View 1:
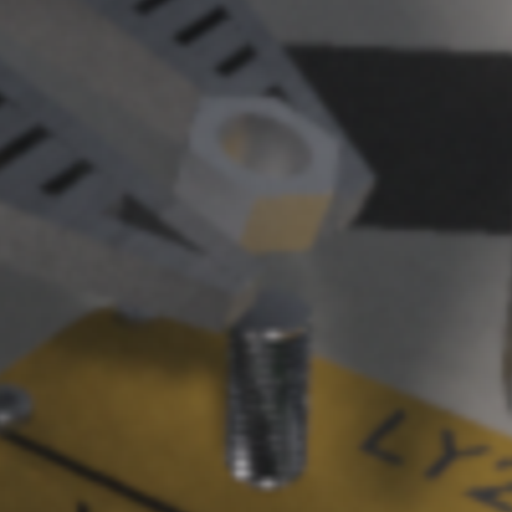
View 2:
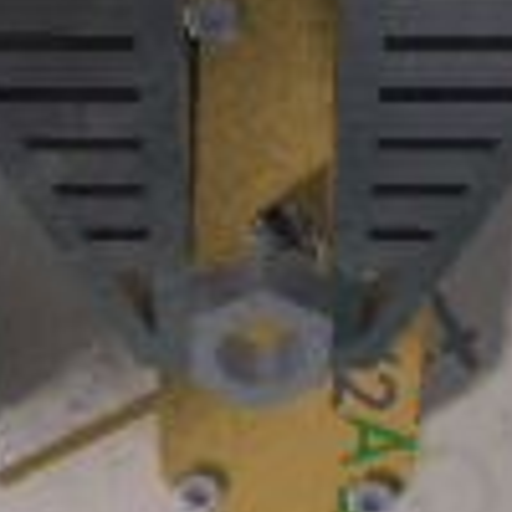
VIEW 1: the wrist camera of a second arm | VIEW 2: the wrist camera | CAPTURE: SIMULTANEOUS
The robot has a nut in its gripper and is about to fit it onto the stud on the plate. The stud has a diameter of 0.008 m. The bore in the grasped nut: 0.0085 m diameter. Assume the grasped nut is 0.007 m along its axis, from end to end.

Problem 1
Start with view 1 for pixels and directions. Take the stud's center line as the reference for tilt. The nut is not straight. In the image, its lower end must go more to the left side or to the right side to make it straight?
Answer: right
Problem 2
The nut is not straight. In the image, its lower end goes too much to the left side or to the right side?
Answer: left
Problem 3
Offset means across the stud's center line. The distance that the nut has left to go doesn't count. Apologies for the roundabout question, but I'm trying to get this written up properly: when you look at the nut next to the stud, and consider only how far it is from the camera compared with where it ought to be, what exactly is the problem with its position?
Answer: It's too close to the camera
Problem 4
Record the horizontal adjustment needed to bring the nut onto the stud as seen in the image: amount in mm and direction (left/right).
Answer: 2.8 mm right
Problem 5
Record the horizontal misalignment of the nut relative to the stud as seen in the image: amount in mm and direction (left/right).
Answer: 2.8 mm left
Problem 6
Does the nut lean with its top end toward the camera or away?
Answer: toward
